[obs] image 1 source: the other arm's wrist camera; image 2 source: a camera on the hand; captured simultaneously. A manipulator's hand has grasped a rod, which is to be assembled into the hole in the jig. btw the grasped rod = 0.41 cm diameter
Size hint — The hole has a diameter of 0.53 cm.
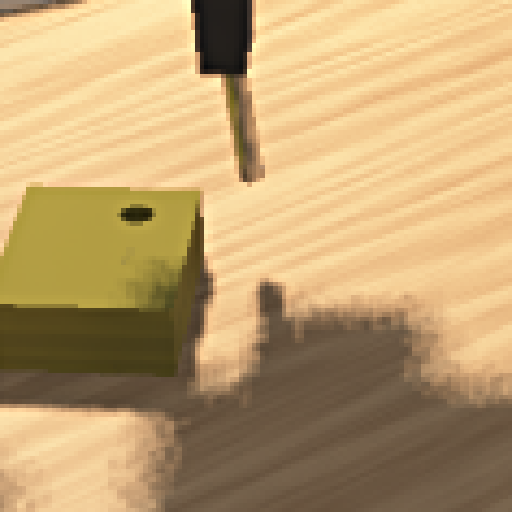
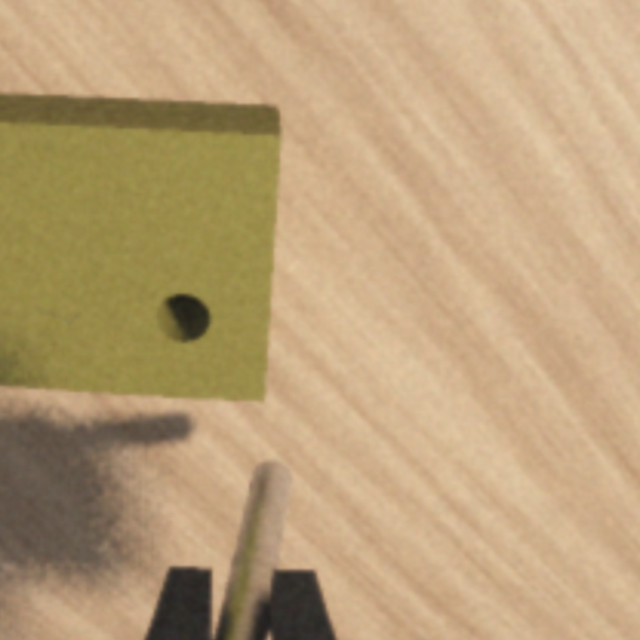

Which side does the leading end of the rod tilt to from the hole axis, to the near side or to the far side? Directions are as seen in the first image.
far side
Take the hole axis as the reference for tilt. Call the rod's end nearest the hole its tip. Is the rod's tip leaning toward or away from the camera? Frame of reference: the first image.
It's leaning away from the camera.
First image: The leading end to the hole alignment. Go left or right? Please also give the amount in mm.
18.0 mm left
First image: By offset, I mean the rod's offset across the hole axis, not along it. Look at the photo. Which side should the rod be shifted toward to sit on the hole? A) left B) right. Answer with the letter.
A
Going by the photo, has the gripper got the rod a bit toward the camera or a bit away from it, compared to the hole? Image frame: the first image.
A bit away from the camera, 6.9 mm.
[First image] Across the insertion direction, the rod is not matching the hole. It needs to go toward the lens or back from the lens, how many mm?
Toward the lens, 6.9 mm.
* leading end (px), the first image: (251, 175)
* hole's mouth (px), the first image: (136, 214)
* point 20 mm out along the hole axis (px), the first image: (129, 98)
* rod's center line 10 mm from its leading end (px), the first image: (242, 122)
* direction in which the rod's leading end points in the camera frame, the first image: [0.21, 0.74, 0.64]
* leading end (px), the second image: (271, 477)
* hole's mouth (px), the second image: (183, 318)
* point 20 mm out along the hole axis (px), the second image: (166, 431)
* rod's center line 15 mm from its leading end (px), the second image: (256, 558)
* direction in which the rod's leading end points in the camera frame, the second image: [0.08, -0.21, 0.97]
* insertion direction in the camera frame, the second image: [-0.03, -0.31, 0.95]
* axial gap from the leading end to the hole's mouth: 2.1 mm
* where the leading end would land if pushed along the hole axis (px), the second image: (271, 465)
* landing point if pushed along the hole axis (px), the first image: (252, 187)
